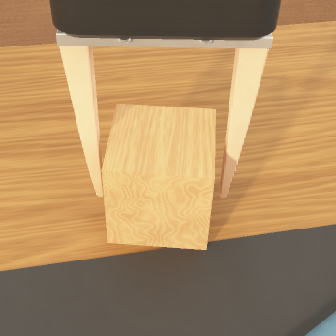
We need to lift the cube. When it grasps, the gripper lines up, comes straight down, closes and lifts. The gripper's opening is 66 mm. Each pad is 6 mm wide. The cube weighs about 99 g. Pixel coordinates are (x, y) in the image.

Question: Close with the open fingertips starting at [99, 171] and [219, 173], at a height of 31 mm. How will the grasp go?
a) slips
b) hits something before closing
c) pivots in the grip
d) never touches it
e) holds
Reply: e
